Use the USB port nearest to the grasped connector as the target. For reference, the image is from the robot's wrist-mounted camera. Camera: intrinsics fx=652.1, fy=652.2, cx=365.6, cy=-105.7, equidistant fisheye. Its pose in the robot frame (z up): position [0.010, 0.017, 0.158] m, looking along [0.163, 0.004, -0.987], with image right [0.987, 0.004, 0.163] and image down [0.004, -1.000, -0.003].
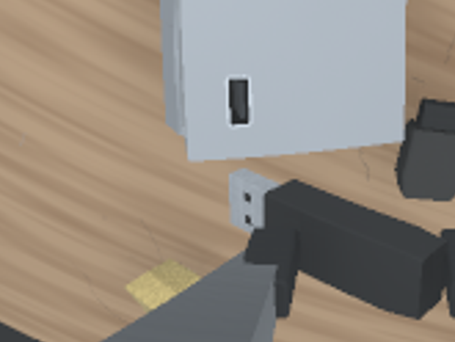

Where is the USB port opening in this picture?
(238, 101)
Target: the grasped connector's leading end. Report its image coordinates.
(236, 195)
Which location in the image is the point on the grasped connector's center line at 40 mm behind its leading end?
(399, 268)
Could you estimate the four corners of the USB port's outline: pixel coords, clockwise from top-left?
(228, 78), (247, 77), (249, 123), (230, 125)
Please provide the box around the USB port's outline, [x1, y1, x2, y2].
[228, 77, 249, 125]
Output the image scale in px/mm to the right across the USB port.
3.9
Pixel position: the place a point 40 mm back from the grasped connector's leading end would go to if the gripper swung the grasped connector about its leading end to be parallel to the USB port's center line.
(276, 303)
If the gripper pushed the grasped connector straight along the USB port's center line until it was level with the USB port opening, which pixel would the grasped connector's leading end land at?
(216, 136)
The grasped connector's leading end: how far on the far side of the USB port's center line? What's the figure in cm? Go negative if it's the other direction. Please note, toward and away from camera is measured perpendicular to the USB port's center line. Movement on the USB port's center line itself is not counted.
+0.68
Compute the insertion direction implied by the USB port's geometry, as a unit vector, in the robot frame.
[-0.17, 0.00, -0.99]
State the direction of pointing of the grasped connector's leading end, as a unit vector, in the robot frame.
[-0.70, 0.05, -0.72]
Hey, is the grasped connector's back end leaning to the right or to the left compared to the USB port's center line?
Right
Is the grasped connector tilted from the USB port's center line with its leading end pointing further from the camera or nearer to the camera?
Nearer
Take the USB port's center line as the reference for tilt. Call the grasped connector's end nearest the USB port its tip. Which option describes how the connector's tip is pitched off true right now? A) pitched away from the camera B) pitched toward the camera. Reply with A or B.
B
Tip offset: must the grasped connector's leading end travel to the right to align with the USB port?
Yes
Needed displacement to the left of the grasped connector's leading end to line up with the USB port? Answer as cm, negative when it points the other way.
-0.86
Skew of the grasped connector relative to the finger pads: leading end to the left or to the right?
Left
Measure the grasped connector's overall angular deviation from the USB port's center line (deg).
35°
